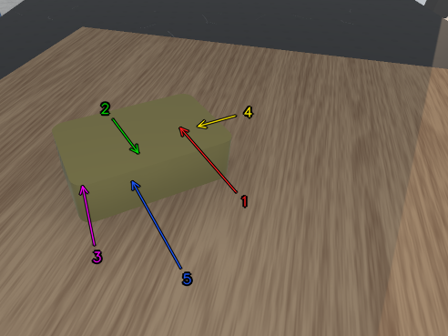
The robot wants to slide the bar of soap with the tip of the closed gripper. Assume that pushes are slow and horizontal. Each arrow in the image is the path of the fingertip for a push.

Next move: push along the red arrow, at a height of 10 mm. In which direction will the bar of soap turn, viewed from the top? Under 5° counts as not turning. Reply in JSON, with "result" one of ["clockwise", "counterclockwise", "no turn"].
{"result": "counterclockwise"}
